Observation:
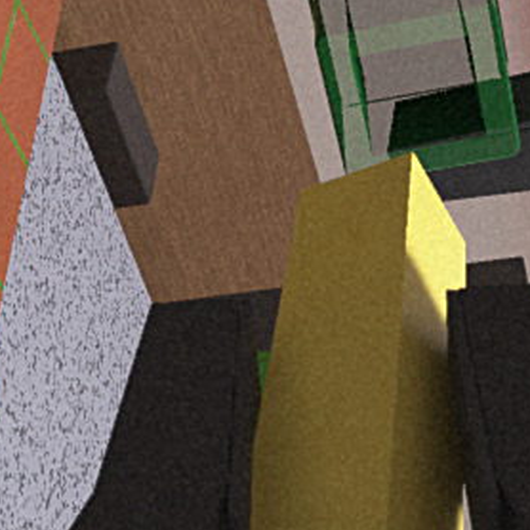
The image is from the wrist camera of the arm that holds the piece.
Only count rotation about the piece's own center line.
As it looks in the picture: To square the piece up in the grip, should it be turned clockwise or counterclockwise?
Clockwise
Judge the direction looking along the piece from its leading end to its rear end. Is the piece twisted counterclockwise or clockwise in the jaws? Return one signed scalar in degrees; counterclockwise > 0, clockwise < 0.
-24
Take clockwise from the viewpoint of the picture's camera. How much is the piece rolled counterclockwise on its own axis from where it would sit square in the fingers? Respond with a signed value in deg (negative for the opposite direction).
24
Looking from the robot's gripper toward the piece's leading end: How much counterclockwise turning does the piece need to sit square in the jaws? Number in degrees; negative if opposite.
-24
